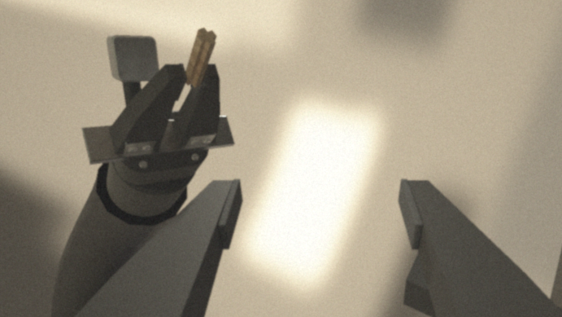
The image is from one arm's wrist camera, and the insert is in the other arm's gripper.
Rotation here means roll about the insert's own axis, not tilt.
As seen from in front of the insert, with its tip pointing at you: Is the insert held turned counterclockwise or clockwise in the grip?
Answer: counterclockwise
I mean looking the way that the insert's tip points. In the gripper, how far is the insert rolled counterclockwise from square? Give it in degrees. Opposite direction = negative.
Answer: -22
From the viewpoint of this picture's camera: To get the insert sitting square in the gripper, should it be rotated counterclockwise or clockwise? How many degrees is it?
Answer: clockwise, 22°
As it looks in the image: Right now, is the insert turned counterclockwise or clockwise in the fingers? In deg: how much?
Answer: counterclockwise, 22°
